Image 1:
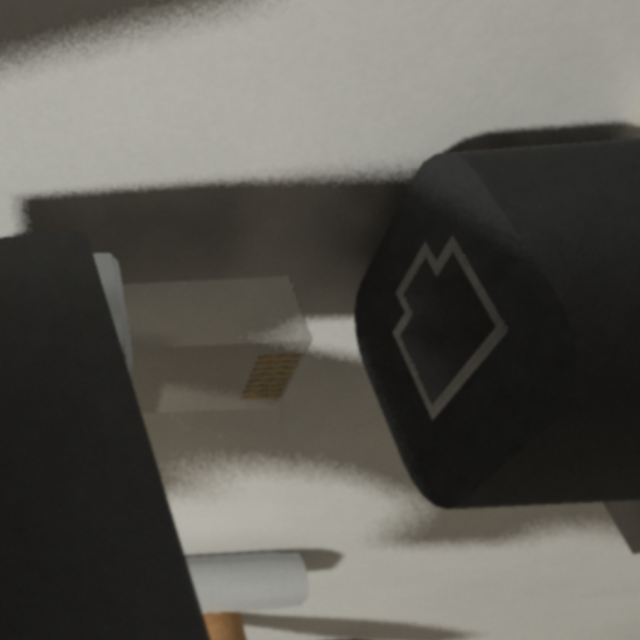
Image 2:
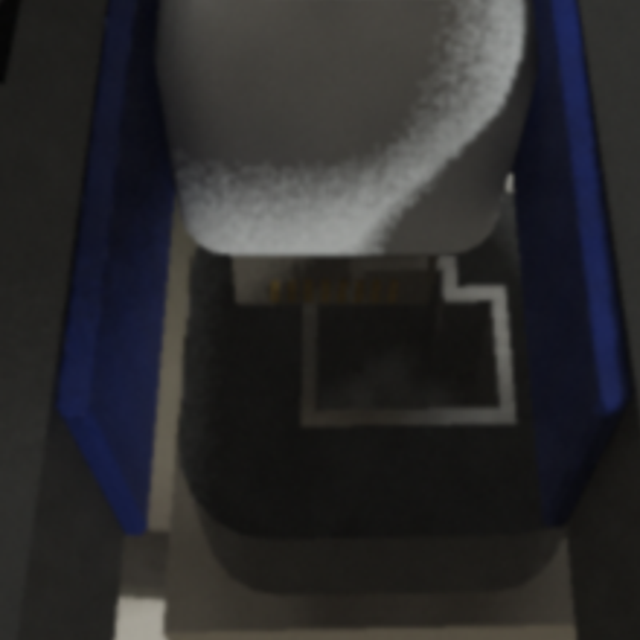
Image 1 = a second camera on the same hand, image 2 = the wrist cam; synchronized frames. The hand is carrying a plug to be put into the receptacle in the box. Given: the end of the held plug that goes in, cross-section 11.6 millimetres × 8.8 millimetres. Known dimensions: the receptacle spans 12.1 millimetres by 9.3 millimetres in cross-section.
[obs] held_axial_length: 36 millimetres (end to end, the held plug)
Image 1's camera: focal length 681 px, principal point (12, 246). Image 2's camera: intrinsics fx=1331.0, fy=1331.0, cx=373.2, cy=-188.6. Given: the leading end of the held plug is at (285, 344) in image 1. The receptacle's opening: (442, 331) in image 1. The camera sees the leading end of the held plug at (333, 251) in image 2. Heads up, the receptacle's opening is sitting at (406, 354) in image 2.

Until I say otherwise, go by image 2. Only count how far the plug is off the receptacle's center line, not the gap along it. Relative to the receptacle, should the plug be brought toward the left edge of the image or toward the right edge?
It should be brought toward the right edge.

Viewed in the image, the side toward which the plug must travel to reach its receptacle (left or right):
Right

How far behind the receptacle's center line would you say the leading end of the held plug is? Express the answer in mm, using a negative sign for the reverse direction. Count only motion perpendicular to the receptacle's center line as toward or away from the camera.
2.4

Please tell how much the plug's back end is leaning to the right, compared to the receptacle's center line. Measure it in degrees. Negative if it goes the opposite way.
1.7
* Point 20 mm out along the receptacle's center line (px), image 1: (195, 346)
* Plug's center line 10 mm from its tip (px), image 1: (174, 349)
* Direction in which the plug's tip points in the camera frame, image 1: [1.00, -0.05, -0.03]
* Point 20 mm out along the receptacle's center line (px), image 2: (418, 231)
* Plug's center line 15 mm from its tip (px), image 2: (339, 139)
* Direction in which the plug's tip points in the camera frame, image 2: [-0.04, 0.65, 0.76]
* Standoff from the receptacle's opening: 10.9 mm
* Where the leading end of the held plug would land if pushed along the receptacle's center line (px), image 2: (334, 315)
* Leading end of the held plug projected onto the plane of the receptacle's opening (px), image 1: (409, 336)

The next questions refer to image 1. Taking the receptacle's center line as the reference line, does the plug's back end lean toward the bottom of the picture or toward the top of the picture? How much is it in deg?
0.9° up

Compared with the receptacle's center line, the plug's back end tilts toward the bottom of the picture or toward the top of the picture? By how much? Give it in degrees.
0.9° up
